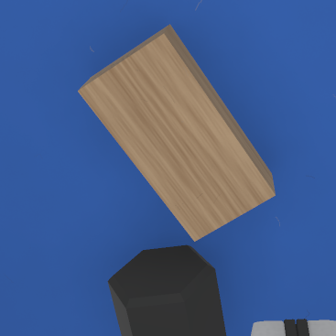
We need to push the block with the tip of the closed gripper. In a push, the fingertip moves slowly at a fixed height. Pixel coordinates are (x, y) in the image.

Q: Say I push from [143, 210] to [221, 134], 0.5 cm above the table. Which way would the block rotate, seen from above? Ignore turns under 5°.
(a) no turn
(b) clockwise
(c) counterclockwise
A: c
